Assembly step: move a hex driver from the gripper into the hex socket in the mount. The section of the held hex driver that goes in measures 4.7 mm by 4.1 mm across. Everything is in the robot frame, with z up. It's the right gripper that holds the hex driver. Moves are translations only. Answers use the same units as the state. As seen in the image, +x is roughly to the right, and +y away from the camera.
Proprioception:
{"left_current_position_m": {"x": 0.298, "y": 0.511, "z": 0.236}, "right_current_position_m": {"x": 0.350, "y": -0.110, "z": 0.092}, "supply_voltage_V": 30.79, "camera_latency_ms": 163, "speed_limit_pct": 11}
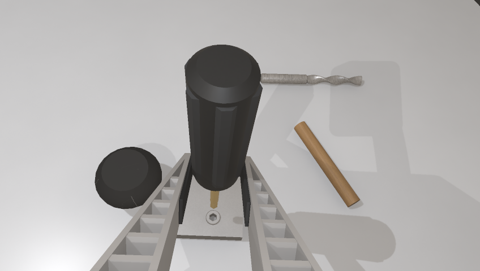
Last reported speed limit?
11%

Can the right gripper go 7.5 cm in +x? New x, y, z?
{"x": 0.425, "y": -0.110, "z": 0.092}

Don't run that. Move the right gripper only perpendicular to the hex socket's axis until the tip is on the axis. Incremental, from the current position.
{"x": 0.000, "y": 0.000, "z": 0.000}
